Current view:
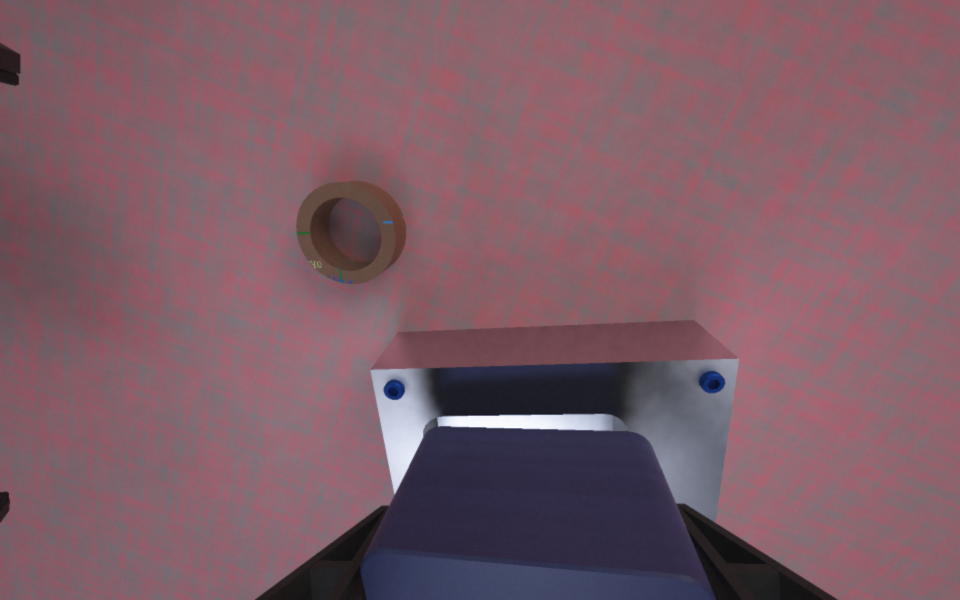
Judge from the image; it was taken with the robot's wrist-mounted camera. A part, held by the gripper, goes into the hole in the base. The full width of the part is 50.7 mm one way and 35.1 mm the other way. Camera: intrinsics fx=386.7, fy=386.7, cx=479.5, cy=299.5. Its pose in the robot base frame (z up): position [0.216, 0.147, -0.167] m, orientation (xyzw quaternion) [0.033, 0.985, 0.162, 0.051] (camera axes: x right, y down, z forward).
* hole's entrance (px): (524, 473)
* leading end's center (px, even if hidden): (534, 494)
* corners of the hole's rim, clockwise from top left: (419, 417), (629, 413), (623, 527), (436, 524)
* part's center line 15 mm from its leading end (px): (531, 551)
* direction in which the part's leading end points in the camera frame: [0.16, -0.27, 0.95]
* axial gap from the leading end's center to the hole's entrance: 12 mm
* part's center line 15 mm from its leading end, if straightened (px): (537, 555)
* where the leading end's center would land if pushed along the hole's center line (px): (532, 457)
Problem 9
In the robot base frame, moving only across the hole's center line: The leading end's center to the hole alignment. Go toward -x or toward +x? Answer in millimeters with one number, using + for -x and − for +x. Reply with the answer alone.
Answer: -2
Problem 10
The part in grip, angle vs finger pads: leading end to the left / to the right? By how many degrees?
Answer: right, 5°
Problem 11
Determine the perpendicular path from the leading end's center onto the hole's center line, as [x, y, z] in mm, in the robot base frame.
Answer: [2.2, 5.5, 0.0]
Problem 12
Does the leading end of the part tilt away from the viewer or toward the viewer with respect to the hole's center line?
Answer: away
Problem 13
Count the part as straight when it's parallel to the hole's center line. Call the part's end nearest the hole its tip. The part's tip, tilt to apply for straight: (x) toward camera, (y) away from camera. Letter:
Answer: x
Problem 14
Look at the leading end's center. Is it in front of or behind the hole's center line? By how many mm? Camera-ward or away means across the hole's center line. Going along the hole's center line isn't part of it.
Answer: in front, 5 mm
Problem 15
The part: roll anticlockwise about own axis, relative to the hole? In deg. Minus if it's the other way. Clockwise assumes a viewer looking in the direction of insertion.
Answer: 0
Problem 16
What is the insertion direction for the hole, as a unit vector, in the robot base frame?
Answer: [0.00, 0.00, -1.00]
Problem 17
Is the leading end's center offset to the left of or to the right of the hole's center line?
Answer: right
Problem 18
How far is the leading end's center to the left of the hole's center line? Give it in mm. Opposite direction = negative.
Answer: -2
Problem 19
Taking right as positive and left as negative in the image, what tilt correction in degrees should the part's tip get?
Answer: -4°
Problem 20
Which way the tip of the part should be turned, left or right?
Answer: It should be turned to the left.
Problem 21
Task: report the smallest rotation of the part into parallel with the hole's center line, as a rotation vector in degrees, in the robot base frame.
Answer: [-3, -4, 0]
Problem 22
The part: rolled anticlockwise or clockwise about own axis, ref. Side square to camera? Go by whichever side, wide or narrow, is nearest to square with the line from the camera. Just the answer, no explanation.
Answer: anticlockwise
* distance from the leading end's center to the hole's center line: 6 mm
